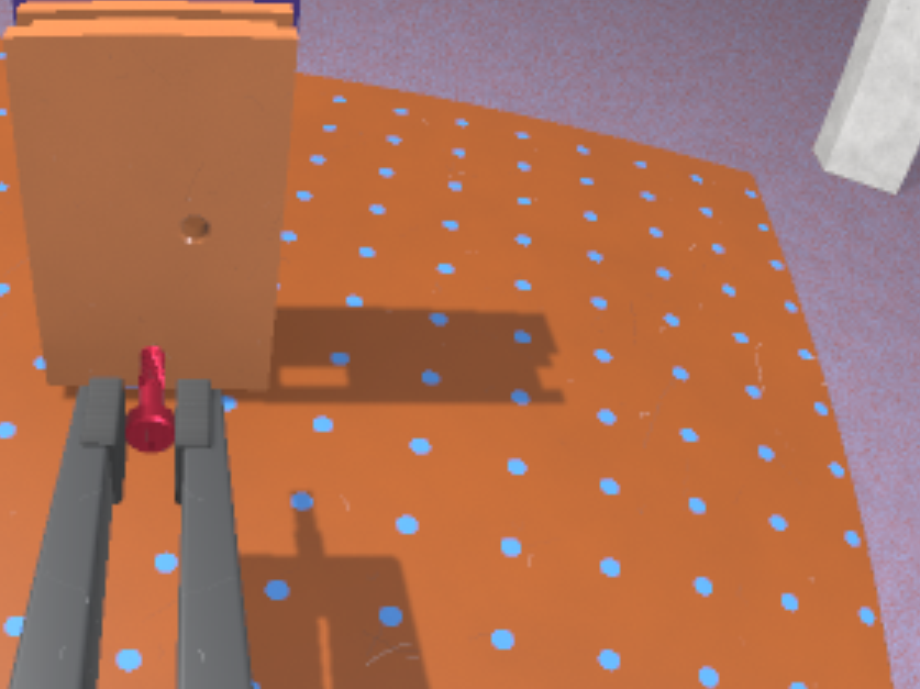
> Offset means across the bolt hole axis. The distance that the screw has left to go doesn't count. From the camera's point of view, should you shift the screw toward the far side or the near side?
The near side
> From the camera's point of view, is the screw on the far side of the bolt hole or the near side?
The far side
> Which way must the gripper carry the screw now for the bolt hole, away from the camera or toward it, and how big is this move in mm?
Toward the camera, 11 mm.
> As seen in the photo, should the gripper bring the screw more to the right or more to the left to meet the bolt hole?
It should bring it more to the right.
